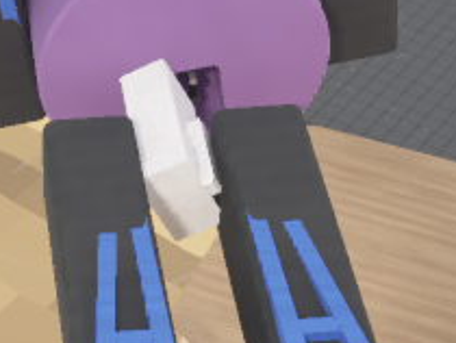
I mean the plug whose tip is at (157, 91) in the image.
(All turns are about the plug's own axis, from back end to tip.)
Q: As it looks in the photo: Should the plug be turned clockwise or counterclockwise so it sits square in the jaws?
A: Clockwise
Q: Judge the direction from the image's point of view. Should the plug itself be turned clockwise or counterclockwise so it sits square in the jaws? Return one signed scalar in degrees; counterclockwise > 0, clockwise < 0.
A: -27.2
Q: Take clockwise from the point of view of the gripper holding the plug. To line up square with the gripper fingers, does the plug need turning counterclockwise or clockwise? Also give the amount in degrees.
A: Clockwise, 27.2 degrees
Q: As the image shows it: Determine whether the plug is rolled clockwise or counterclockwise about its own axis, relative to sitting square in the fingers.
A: Counterclockwise
